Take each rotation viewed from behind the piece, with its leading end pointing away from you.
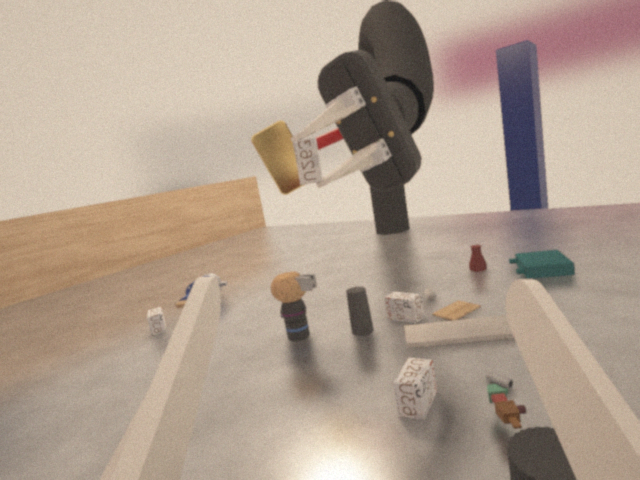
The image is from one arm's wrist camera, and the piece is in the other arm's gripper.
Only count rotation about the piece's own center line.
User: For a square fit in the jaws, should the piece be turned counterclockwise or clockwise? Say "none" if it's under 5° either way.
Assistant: Clockwise
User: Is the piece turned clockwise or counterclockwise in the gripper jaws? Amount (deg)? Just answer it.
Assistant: 19° counterclockwise
